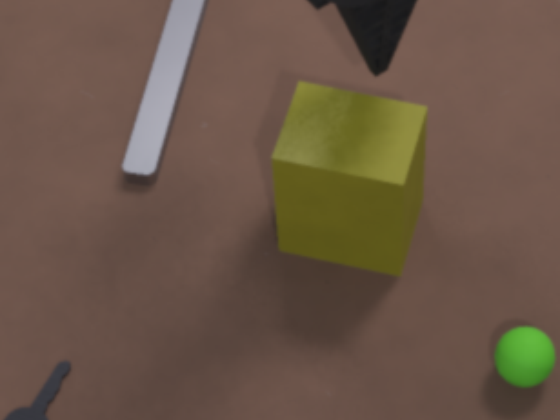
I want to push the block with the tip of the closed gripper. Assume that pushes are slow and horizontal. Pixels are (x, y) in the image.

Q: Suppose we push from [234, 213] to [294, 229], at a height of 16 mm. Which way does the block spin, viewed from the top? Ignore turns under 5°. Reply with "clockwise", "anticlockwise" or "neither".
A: anticlockwise
